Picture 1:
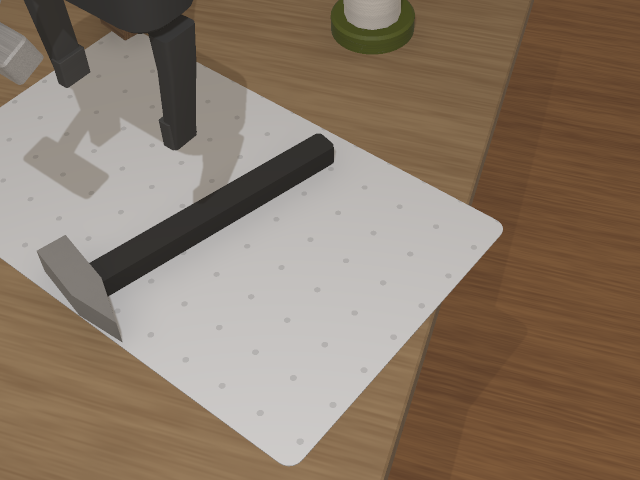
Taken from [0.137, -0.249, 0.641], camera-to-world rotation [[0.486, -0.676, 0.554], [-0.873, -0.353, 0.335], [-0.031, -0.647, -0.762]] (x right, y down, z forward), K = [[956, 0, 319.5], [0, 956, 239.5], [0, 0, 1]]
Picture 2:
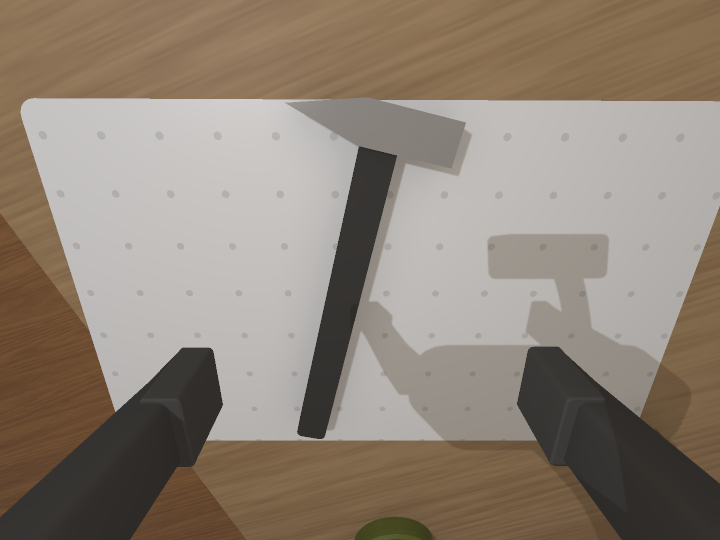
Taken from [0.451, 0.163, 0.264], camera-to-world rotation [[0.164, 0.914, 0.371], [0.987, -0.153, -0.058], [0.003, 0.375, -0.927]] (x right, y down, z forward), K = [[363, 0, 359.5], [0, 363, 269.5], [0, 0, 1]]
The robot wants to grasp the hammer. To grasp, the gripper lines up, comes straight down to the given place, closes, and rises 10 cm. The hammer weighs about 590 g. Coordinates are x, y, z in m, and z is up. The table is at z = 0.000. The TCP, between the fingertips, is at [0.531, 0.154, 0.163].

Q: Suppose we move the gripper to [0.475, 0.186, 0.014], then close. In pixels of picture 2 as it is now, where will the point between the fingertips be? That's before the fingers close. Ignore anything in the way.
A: [397, 155]

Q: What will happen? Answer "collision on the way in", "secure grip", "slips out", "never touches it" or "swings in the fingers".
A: secure grip
